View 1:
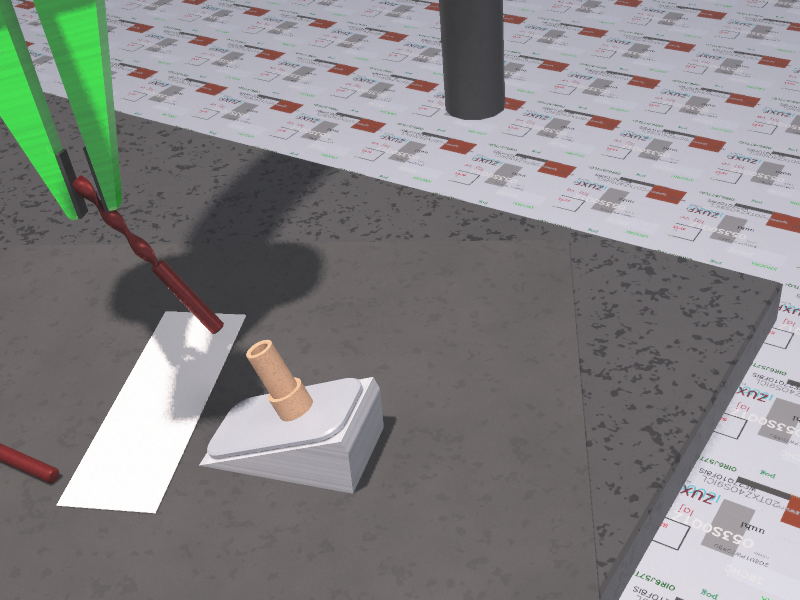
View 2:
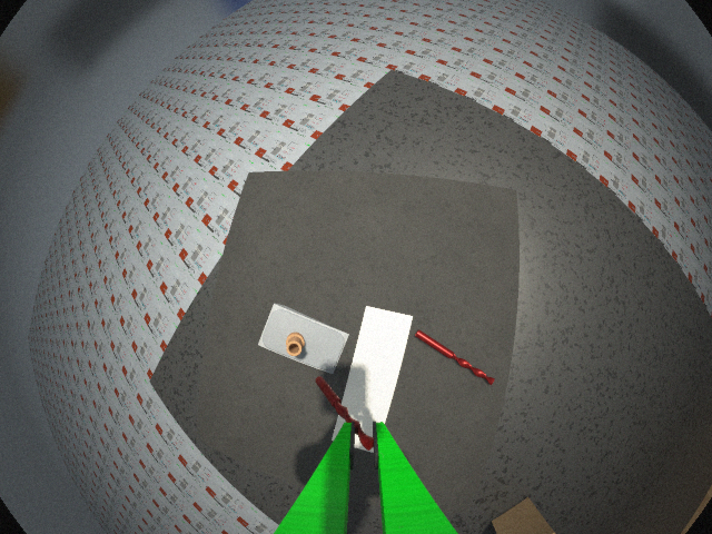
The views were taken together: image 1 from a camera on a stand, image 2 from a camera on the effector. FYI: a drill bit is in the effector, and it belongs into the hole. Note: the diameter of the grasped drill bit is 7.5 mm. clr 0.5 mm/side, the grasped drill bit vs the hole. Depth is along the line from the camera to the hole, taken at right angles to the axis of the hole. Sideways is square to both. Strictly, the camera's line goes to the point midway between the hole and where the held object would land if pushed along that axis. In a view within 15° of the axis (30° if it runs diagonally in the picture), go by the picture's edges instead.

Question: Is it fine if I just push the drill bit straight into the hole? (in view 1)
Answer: No. Tilt the drill bit's rear end 11° right and 10° towards the camera, pivoting on its leading end. Move the drill bit 10.6 mm right and 31.3 mm towards the camera. Then slide it straight in.

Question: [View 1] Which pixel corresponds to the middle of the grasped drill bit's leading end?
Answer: [218, 329]

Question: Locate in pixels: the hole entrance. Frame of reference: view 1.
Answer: [258, 348]

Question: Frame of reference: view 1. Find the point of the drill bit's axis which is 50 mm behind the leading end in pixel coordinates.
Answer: [144, 251]

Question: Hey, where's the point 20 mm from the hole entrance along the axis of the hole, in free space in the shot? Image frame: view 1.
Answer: [236, 312]

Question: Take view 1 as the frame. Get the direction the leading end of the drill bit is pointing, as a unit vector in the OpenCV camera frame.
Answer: [0.63, 0.72, 0.29]

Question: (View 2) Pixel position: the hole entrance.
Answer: [293, 348]

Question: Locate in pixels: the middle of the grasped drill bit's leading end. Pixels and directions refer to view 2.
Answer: [319, 379]

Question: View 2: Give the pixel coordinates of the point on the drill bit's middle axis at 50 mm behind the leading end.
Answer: [341, 409]

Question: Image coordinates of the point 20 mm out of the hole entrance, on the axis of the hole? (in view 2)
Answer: [292, 354]

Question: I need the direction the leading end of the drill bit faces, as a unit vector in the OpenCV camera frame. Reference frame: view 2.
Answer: [-0.41, -0.02, 0.91]

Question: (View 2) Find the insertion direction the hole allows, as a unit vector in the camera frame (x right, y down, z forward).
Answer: [-0.19, 0.09, 0.98]

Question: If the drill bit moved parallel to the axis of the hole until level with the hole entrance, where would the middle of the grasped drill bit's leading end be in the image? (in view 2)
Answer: [318, 378]

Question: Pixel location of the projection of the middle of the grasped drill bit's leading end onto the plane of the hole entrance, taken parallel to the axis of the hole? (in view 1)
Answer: [224, 338]

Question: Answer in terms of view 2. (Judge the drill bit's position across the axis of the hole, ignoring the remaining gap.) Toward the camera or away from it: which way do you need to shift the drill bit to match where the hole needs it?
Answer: Toward

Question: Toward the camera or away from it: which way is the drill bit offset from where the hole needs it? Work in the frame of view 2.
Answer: Away
